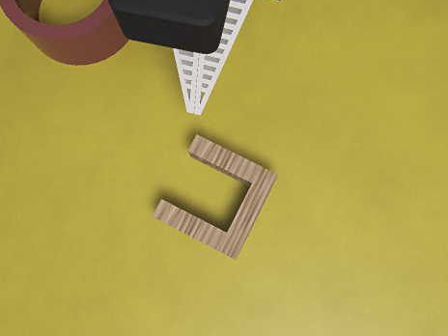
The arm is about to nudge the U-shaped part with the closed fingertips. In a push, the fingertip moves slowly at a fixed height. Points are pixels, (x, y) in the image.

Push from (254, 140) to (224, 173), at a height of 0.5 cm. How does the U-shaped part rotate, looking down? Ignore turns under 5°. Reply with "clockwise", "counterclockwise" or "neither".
counterclockwise
